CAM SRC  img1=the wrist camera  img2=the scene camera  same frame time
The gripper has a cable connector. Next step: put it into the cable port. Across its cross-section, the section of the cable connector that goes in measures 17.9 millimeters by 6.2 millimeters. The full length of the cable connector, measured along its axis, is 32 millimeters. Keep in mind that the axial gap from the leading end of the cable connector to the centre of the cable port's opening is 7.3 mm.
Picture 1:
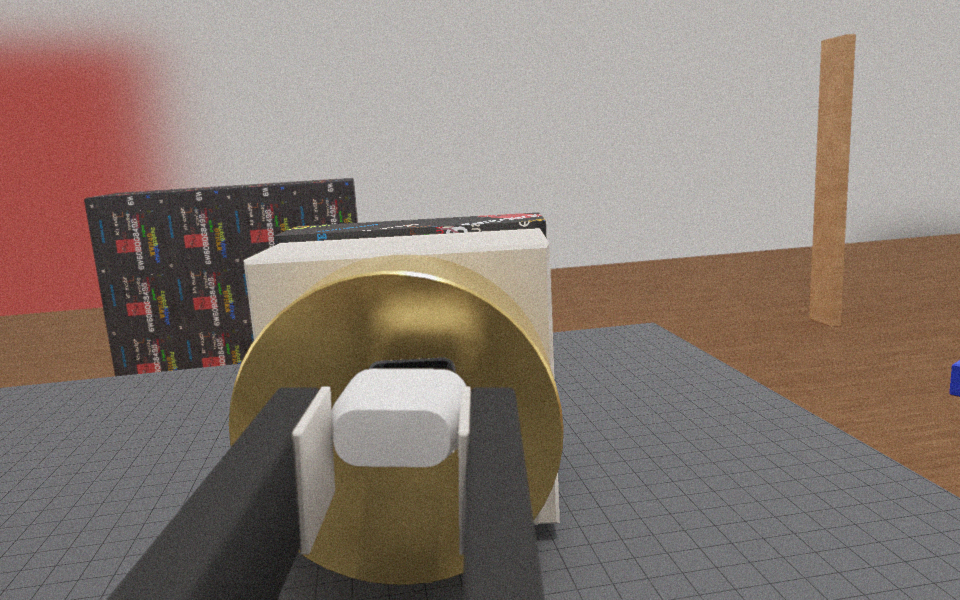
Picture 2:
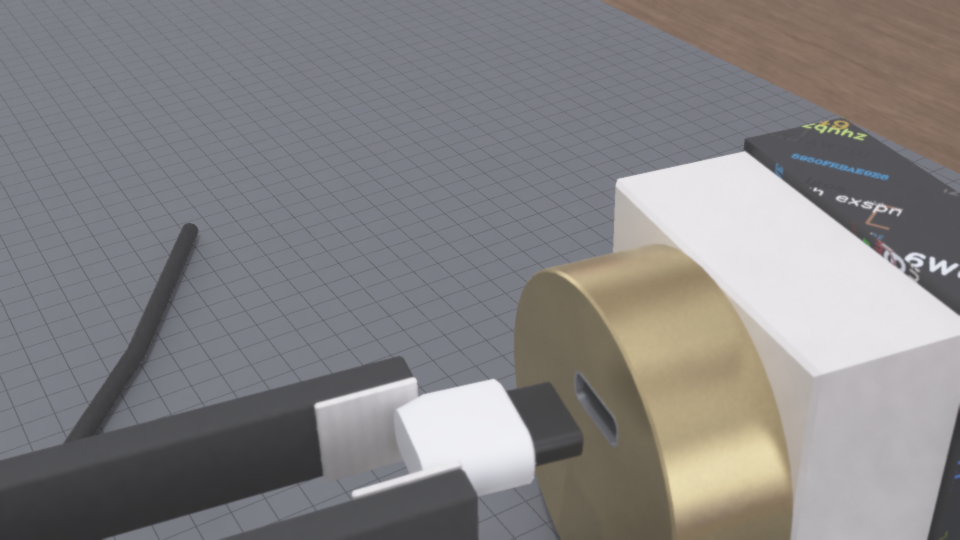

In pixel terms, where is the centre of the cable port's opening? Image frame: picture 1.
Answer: [412, 375]
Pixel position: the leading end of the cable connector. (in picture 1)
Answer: [414, 381]
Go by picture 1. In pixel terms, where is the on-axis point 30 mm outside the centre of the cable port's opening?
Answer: [395, 428]
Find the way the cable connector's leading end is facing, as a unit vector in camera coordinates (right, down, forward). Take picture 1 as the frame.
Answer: [0.03, -0.18, 0.98]
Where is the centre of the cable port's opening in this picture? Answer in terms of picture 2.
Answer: [595, 408]
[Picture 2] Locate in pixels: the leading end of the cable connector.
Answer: [564, 417]
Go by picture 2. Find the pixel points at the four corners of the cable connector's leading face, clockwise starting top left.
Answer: [548, 377], [584, 435], [582, 459], [546, 400]
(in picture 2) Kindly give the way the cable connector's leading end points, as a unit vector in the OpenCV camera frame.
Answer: [0.94, -0.18, 0.29]
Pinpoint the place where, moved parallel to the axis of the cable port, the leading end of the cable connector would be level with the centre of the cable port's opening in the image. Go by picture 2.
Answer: [598, 408]
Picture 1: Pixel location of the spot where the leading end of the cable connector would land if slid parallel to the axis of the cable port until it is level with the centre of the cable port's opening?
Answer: [417, 371]
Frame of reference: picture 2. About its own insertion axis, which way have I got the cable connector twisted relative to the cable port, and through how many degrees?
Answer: Clockwise, through 3 degrees.
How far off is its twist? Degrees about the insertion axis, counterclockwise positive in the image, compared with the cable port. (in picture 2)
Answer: -3
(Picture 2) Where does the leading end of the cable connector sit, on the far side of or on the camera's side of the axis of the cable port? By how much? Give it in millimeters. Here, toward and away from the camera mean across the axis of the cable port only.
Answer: 1.6 mm to the camera's side
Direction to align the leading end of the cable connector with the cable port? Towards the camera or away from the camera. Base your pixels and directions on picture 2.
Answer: Away
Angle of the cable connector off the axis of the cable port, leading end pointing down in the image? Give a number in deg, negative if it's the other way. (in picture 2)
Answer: +2
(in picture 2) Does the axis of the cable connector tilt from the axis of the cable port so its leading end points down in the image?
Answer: Yes
